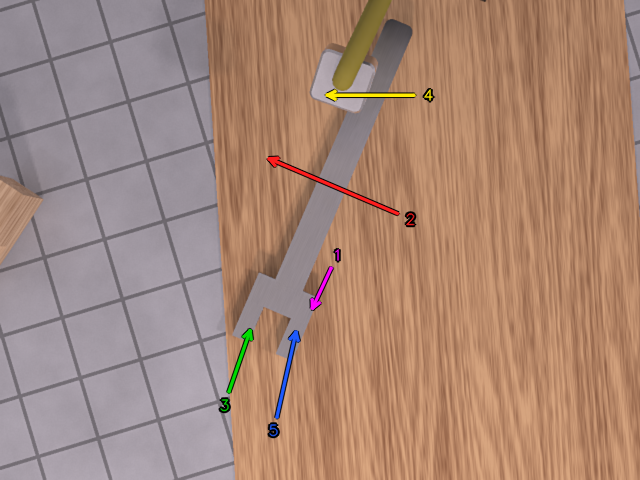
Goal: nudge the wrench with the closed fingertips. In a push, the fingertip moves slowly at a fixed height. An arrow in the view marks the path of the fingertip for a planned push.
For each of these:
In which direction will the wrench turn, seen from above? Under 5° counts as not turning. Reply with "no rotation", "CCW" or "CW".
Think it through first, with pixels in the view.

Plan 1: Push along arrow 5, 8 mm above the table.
Center of mass: (325, 200)
Path: (276, 417) to (296, 332)
The line of the push goes through the center of mass.
That leaves almost no lever to turn it.
Answer: no rotation
